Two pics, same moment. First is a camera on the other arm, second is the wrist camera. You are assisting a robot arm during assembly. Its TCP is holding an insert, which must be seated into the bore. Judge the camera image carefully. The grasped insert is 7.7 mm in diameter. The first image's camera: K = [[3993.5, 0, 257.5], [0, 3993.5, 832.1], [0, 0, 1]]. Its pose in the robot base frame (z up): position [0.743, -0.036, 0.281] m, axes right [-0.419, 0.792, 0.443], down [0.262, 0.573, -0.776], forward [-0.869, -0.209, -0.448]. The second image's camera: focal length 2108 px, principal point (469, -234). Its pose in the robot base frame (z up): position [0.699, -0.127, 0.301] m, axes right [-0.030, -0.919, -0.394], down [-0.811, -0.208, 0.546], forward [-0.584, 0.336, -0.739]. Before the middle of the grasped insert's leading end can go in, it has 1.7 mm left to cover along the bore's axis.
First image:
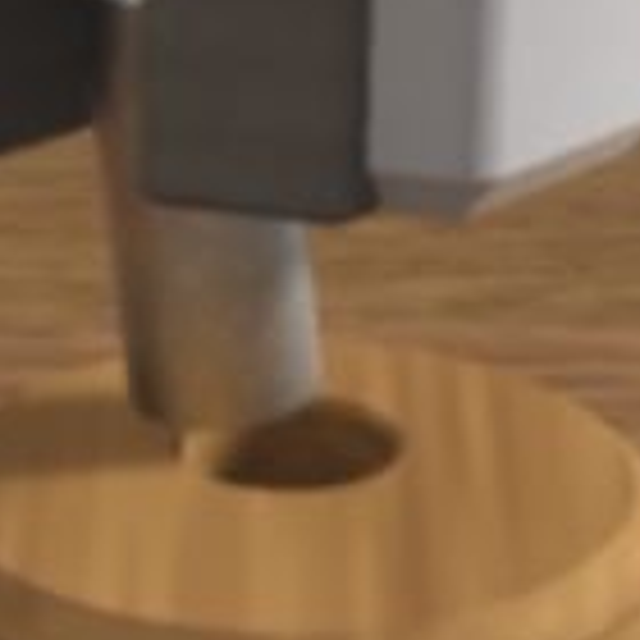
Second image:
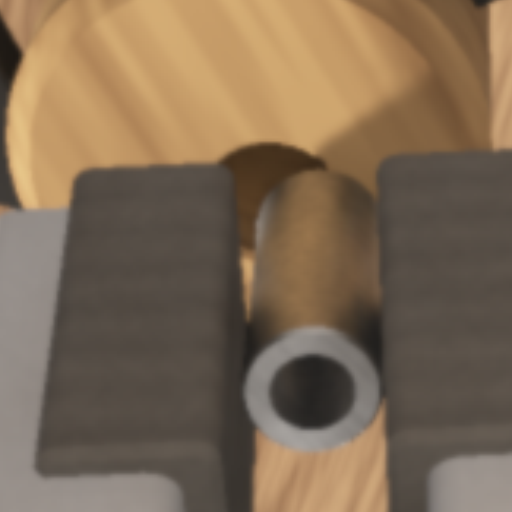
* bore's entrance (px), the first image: (288, 441)
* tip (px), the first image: (224, 383)
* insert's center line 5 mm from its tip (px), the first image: (211, 270)
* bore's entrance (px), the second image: (271, 202)
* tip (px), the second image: (320, 225)
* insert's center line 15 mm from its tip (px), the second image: (314, 359)
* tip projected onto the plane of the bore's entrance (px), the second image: (321, 209)
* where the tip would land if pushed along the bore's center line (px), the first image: (224, 422)
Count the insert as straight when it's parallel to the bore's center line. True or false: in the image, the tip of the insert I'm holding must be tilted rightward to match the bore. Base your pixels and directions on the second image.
True
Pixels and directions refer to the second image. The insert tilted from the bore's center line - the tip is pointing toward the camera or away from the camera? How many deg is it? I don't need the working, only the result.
away, 7.6 degrees
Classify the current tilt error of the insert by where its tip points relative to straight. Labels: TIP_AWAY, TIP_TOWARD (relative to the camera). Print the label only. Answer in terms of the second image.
TIP_AWAY
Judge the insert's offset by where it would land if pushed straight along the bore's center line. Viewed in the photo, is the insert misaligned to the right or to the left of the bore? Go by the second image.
Right
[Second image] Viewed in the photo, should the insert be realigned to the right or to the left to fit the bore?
Left
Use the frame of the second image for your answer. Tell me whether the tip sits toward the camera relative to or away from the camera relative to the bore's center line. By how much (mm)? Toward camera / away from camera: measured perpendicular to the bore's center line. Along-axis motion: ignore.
away, 0.1 mm
